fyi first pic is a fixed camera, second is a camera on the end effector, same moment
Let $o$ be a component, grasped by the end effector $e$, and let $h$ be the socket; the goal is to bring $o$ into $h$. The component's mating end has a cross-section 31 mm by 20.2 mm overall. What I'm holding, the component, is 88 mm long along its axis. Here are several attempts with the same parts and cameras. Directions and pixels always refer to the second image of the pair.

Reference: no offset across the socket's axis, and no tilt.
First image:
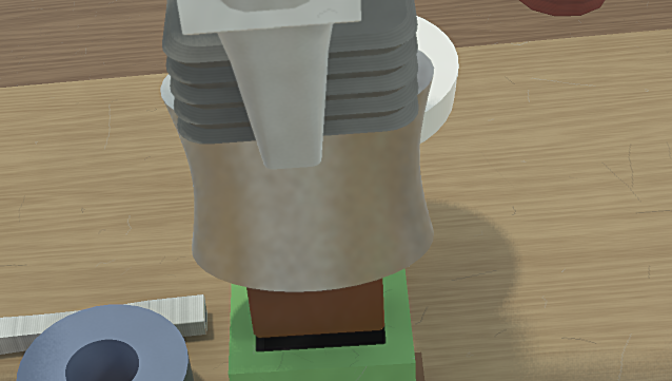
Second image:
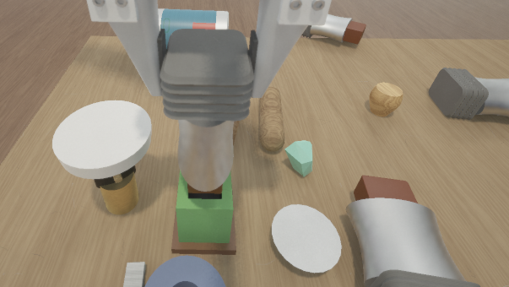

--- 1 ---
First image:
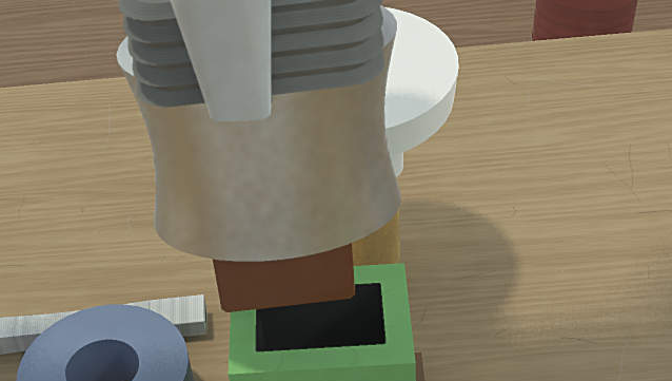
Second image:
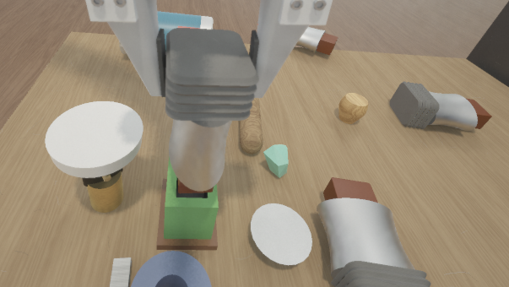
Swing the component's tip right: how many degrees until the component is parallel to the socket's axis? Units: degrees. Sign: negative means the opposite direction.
0

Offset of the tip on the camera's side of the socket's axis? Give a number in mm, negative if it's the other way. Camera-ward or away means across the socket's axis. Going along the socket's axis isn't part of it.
7.0
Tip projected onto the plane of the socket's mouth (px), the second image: (191, 186)
